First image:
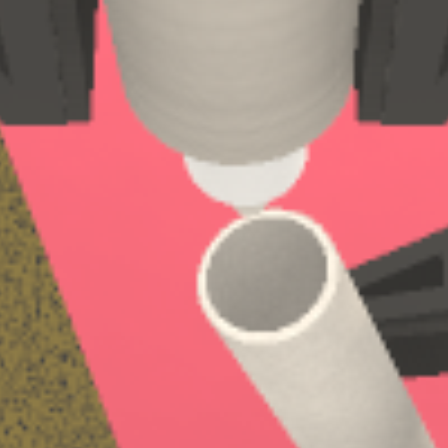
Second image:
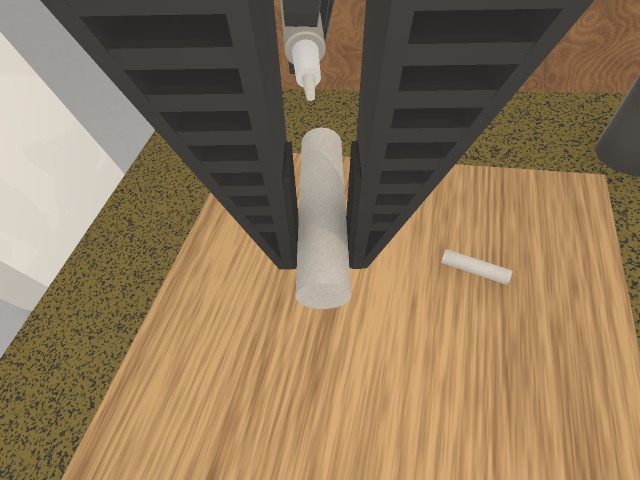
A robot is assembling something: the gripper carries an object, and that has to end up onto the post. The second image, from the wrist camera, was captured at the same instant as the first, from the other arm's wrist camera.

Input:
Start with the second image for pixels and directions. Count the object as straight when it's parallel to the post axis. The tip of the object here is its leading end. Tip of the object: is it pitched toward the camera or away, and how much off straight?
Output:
Away, 13.6°

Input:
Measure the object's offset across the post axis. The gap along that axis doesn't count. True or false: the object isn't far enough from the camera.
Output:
True

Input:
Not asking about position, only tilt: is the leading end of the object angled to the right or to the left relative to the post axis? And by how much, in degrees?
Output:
4.3° right

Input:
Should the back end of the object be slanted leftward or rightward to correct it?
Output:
It should be slanted rightward.

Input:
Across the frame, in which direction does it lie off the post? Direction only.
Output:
right
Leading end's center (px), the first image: [266, 273]
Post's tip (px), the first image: [249, 198]
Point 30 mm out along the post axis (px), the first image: [259, 323]
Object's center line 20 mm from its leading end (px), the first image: [316, 358]
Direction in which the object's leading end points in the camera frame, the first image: [-0.27, -0.56, -0.79]
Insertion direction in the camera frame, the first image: [-0.05, -0.50, -0.87]
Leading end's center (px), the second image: [321, 143]
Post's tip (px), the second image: [310, 97]
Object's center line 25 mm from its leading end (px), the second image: [322, 200]
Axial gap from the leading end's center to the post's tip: 21.1 mm
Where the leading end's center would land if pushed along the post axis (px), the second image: [315, 95]
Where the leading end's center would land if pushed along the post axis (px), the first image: [260, 179]

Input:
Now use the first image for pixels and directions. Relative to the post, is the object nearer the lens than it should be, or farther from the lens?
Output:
Farther

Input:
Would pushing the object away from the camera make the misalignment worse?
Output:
Yes

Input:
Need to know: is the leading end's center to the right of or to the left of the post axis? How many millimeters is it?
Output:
0.9 mm right

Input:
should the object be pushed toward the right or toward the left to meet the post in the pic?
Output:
toward the left

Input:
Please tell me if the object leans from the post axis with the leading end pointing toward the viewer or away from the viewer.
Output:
Away
